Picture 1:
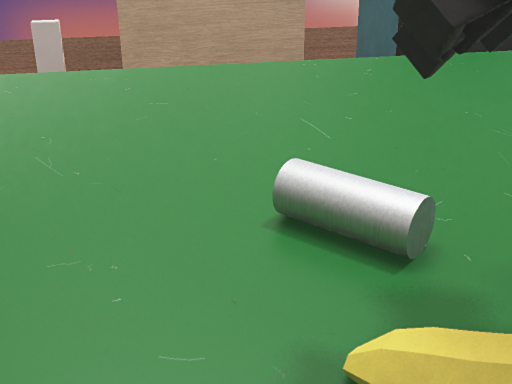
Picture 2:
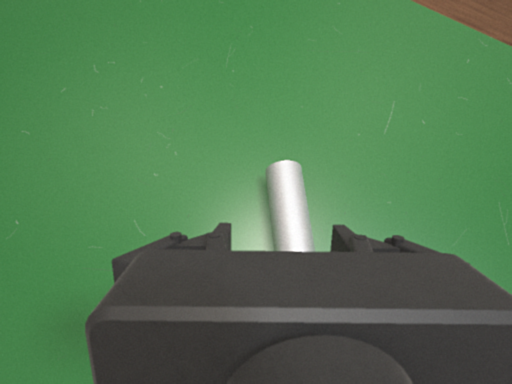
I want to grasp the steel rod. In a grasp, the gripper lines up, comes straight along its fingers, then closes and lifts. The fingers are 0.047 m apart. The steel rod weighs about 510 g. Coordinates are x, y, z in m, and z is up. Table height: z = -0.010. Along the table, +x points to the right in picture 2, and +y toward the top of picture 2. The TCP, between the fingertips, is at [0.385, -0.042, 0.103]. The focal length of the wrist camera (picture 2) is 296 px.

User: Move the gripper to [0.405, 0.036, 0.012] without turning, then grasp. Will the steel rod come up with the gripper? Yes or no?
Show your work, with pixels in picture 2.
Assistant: Open fingertips: [264, 180] and [318, 181]
Their height above the table: 0.022 m
Way in: clear.
The fingers overlap it by 0.021 m from their tips.
Width at the pads: 0.031 m
Once gripped, the pads press on it head-on.
Weight: about 510 g
Center of mass: [289, 211]
The pads can hold that.
Answer: Yes
